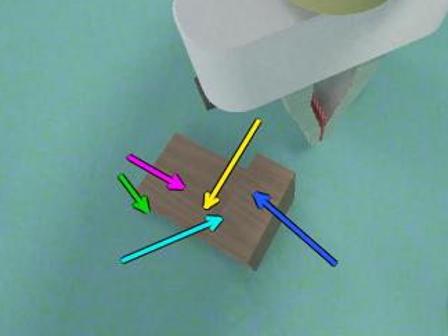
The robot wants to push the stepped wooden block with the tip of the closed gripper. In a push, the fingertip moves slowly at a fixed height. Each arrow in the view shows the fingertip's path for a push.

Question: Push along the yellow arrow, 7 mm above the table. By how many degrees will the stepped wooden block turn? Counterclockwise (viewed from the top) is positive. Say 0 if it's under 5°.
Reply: 45
